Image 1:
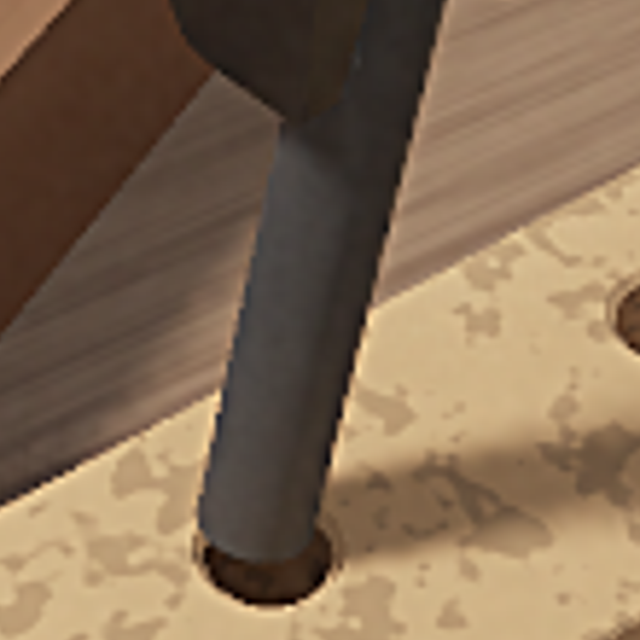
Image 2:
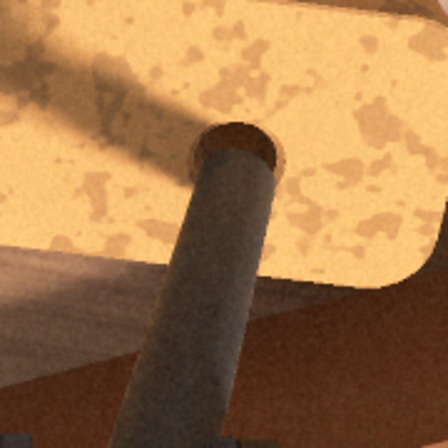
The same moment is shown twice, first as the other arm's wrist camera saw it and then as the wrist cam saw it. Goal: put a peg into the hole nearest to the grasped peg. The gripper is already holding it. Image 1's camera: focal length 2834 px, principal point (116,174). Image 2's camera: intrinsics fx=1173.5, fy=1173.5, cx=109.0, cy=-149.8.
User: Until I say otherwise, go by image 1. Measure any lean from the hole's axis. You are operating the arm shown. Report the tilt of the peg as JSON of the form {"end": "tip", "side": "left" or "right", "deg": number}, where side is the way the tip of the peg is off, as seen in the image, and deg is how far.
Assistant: {"end": "tip", "side": "left", "deg": 9}
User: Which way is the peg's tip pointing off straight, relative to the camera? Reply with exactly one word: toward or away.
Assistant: toward
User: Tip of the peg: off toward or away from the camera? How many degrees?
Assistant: Toward, 11°
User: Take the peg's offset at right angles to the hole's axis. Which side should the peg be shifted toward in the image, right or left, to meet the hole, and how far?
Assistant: Right, 1 mm
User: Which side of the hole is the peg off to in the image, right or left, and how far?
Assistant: Left, 1 mm
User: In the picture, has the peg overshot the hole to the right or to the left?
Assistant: It has overshot to the left.
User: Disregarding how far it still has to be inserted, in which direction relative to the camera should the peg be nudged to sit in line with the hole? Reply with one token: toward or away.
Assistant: toward
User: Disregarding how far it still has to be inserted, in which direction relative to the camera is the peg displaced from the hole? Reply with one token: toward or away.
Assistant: away
